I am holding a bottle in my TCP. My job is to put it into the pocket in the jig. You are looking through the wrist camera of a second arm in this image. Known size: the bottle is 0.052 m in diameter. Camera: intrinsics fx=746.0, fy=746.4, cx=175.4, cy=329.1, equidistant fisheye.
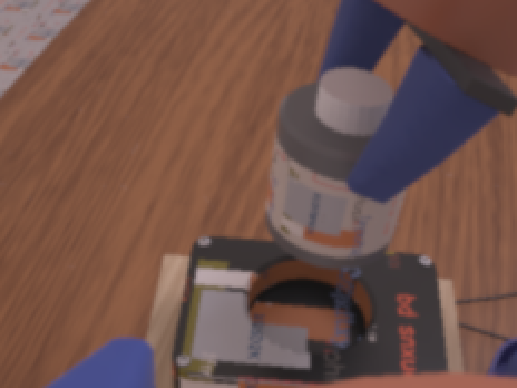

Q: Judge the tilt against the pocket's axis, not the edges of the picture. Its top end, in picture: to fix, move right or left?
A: left
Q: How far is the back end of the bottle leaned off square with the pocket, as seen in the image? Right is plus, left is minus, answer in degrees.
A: 2.9°
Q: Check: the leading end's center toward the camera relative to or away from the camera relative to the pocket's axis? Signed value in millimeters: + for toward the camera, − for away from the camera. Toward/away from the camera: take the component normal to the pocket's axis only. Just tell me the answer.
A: -10
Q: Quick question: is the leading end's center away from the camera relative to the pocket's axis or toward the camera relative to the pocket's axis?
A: away
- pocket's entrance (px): [309, 301]
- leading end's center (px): [328, 226]
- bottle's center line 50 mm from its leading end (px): [349, 124]
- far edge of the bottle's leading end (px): [333, 190]
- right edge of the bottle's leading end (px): [386, 238]
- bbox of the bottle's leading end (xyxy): [269, 189, 385, 268]
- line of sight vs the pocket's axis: 42.5°
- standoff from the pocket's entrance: 35 mm
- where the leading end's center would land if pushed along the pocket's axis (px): [319, 285]
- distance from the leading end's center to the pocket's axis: 10 mm
